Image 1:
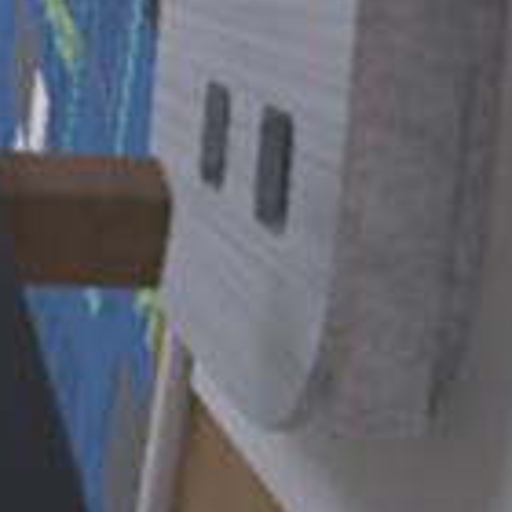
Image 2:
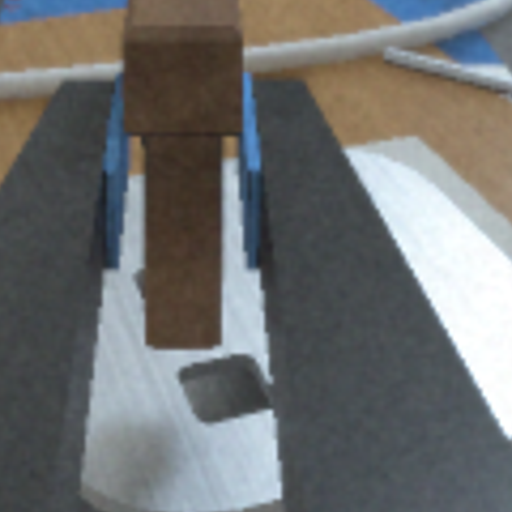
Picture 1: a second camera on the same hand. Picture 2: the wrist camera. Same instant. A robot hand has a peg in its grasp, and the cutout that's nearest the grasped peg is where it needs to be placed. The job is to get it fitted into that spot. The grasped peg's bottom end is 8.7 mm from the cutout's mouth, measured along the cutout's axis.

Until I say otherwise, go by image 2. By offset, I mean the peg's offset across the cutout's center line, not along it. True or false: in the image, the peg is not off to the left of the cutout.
False
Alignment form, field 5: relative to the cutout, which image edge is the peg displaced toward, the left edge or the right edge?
Left edge
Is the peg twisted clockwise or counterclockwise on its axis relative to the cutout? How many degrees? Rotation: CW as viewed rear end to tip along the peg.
Clockwise, 18.0 deg
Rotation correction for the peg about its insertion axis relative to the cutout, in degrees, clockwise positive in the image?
-18.0
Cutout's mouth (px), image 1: [273, 170]
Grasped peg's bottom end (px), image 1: [159, 223]
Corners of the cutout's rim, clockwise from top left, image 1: [262, 101], [296, 116], [284, 243], [251, 219]
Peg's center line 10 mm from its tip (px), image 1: [35, 218]
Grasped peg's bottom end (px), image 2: [183, 324]
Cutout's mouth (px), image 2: [226, 387]
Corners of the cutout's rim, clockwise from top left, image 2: [173, 368], [250, 350], [282, 407], [199, 427]
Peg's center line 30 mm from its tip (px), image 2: [183, 81]
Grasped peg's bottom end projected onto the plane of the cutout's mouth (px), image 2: [183, 388]
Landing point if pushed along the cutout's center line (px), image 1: [263, 226]
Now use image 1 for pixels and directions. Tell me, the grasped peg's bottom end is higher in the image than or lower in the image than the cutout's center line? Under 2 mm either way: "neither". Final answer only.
Lower
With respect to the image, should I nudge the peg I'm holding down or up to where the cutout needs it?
up
